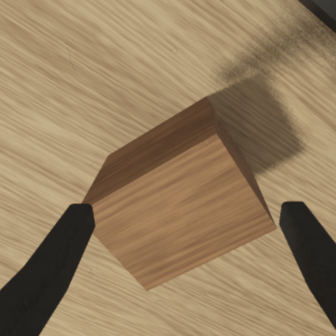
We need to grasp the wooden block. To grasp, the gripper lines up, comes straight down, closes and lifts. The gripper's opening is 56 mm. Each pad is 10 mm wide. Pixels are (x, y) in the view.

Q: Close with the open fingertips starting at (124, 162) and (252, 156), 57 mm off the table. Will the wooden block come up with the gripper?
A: No.
